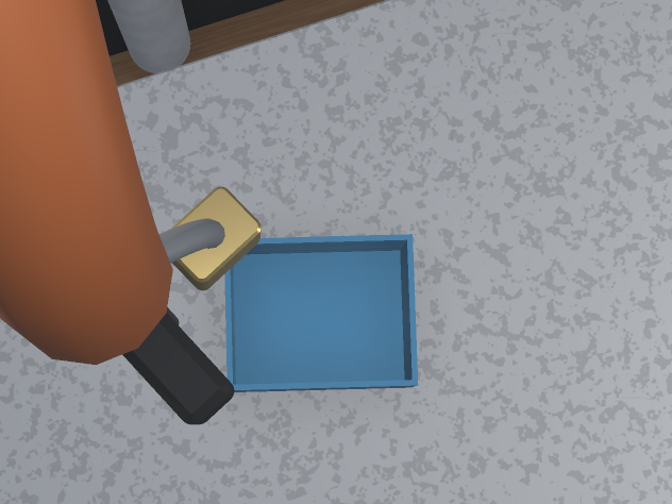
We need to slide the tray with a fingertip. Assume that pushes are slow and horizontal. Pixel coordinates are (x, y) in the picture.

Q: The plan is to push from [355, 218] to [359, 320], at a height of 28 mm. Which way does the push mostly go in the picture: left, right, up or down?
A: down

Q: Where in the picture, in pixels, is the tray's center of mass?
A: [319, 316]

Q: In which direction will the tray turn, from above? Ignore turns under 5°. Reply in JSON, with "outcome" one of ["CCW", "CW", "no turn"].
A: {"outcome": "CW"}
